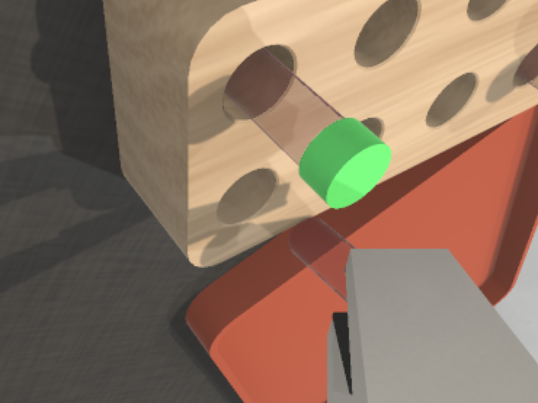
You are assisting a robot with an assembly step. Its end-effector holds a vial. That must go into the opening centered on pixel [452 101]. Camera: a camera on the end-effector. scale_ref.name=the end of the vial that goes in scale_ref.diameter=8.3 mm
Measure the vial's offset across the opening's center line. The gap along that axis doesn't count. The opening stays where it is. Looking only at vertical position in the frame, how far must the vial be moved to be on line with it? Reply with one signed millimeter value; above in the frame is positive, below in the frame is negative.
+36 mm

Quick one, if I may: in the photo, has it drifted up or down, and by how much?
Down, 36 mm

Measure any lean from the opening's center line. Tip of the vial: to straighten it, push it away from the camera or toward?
Toward

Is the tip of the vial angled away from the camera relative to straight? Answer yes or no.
yes

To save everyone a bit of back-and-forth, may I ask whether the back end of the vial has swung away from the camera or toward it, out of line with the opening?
Toward

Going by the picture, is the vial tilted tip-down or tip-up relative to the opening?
tip-down

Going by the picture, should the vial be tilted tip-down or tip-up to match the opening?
tip-up

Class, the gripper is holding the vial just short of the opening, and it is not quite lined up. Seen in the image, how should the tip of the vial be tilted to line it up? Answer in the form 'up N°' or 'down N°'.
up 7°

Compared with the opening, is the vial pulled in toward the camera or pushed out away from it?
Pulled in

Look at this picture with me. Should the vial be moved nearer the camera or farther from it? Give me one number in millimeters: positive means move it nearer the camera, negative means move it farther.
-8 mm
